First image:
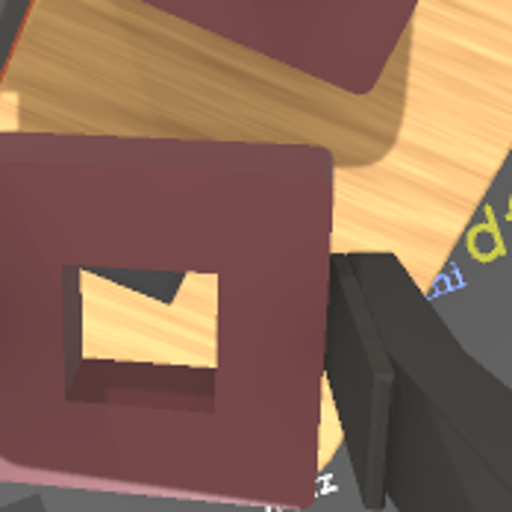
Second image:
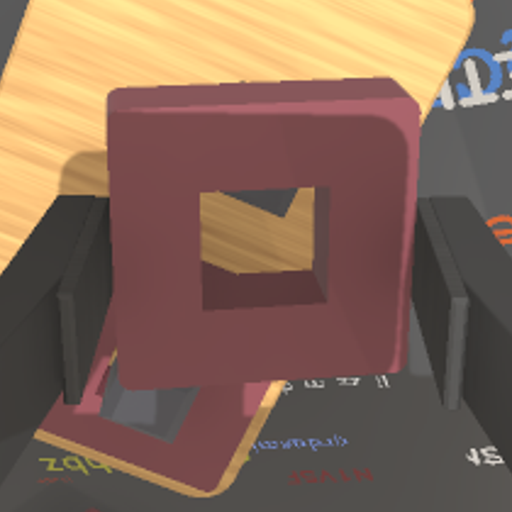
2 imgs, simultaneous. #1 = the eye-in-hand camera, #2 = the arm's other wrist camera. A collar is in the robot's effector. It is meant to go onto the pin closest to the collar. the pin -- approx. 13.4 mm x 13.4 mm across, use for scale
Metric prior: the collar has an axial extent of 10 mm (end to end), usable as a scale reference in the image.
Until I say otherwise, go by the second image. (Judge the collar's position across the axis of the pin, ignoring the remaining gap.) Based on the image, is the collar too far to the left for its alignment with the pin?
Yes
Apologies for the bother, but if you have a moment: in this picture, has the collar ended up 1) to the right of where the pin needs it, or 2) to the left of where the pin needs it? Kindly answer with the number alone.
2
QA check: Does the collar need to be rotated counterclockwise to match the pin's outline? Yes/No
No
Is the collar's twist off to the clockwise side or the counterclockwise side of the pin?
counterclockwise
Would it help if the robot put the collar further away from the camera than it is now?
No
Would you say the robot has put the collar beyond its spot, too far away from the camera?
Yes
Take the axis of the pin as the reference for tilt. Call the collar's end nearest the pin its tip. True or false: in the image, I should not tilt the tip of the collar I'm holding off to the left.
True
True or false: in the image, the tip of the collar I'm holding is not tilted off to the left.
False
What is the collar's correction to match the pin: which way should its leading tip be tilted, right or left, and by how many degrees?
Right, 8 degrees
